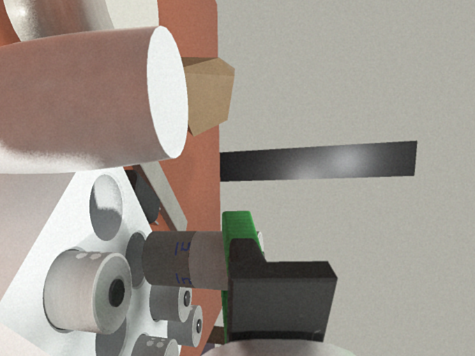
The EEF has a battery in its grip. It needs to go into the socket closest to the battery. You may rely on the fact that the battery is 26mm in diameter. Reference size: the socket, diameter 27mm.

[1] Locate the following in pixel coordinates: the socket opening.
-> (138, 259)
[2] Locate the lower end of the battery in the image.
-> (153, 257)
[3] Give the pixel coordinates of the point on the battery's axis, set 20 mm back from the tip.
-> (193, 259)
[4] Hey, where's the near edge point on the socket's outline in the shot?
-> (125, 259)
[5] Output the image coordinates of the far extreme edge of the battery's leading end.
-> (164, 258)
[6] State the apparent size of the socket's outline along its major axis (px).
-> 55
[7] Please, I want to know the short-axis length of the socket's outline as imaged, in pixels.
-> 23
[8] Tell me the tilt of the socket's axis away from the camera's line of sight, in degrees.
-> 65
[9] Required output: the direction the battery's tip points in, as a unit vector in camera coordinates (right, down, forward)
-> [-0.93, 0.00, 0.38]
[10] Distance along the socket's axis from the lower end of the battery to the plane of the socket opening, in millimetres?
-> 8 mm
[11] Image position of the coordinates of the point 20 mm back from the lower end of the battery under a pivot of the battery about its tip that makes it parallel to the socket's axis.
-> (194, 259)
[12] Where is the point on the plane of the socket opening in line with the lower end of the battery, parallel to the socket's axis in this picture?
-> (138, 257)
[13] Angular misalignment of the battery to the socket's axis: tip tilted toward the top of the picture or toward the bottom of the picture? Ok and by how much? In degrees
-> 0°
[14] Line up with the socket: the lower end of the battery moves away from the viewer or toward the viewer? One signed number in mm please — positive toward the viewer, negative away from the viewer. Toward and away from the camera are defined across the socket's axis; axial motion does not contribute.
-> 0
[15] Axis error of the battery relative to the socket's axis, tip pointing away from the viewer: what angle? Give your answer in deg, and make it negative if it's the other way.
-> +3
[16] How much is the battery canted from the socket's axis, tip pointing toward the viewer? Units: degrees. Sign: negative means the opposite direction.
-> -3
